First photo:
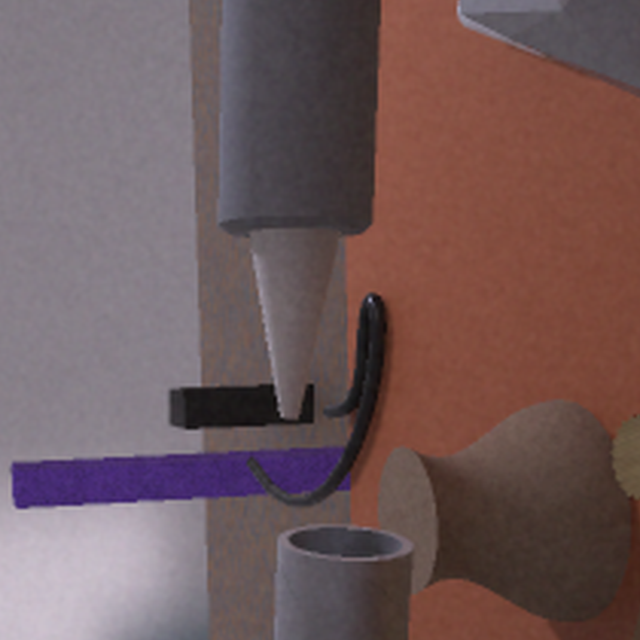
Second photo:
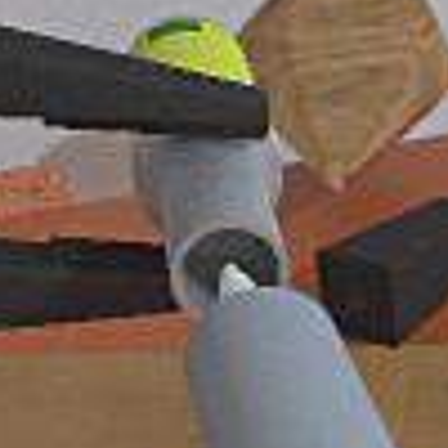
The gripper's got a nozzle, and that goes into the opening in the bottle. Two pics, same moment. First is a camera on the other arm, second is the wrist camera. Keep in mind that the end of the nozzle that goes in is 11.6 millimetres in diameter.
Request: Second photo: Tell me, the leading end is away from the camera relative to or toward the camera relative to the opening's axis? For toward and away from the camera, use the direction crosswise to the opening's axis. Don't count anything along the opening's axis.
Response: toward
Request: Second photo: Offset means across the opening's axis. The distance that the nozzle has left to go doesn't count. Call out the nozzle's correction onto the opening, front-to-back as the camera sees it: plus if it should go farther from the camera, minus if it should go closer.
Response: +9 mm
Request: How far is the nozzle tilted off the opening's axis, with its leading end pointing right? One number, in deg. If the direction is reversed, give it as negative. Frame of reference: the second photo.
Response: -3.5
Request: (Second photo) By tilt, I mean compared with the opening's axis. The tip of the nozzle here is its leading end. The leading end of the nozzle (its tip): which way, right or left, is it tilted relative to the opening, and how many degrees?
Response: Left, 3.5°
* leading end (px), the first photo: (289, 417)
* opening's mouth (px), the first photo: (344, 541)
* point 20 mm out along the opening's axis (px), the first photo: (351, 393)
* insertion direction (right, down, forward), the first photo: [-0.01, 0.98, 0.18]
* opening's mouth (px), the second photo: (230, 274)
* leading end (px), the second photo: (229, 272)
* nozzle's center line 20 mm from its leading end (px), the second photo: (255, 341)
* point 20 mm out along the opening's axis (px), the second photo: (244, 337)
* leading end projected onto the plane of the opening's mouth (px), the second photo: (218, 223)
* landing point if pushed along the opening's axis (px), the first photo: (285, 545)
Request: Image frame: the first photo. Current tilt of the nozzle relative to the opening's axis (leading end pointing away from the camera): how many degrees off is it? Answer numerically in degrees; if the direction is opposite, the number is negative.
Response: -3.6
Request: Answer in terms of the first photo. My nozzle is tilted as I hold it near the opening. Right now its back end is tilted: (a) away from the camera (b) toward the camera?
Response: a
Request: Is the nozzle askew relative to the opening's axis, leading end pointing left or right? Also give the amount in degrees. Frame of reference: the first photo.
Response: 0.6° right
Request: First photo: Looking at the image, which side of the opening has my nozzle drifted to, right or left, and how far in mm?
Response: Left, 8 mm
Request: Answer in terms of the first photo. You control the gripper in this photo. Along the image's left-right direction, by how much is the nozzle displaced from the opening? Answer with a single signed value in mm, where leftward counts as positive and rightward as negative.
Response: +8 mm
